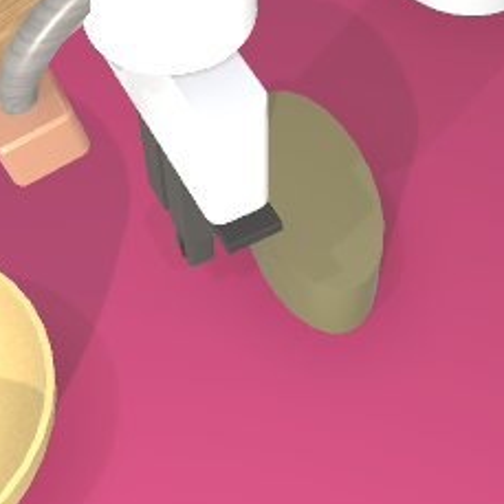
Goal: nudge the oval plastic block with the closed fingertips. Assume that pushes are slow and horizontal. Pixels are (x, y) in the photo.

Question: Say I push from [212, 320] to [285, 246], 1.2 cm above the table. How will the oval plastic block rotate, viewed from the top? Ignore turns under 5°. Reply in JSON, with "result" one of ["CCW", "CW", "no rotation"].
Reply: {"result": "no rotation"}
